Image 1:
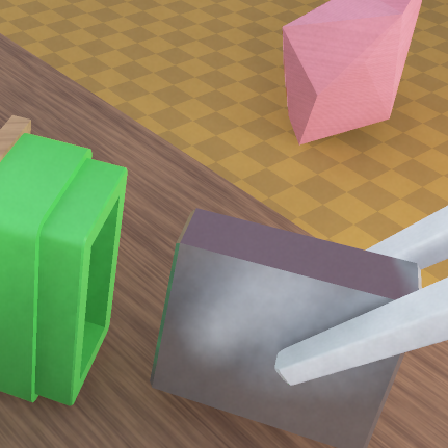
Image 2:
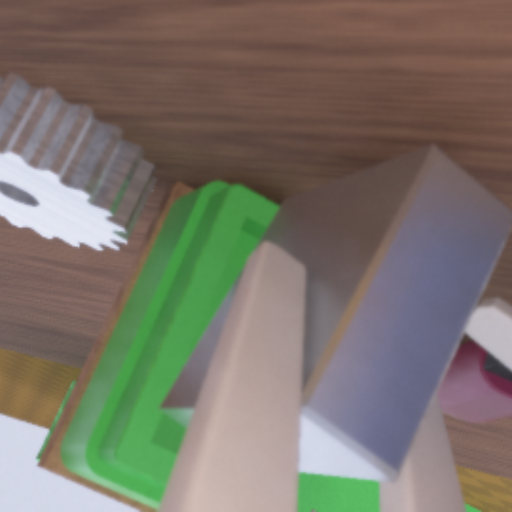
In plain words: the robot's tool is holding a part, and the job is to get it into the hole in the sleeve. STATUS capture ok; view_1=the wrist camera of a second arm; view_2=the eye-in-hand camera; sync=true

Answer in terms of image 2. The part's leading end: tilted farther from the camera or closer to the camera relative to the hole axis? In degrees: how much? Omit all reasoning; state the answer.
1° farther

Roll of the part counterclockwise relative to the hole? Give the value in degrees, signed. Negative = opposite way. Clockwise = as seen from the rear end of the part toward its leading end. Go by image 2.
-9

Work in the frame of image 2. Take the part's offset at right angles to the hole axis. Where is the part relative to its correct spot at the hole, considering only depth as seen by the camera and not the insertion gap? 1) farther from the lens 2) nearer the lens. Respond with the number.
2

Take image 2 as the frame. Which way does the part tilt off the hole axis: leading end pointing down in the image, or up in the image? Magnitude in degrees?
0°
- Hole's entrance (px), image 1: (98, 291)
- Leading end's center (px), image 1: (169, 298)
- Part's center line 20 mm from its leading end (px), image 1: (262, 325)
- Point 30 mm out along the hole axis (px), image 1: (235, 333)
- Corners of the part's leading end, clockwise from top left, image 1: (190, 212), (164, 344), (149, 380), (176, 243)
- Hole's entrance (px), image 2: (245, 345)
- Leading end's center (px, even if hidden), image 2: (260, 326)
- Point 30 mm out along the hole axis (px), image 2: (330, 333)
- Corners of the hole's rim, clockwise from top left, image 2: (246, 216), (327, 261), (244, 485), (150, 442)
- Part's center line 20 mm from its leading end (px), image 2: (320, 317)
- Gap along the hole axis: 14.8 mm
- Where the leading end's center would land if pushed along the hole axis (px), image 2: (223, 332)
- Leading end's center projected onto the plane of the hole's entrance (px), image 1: (105, 279)

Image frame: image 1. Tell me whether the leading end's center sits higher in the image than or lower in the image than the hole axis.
Higher

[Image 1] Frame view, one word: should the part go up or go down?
down
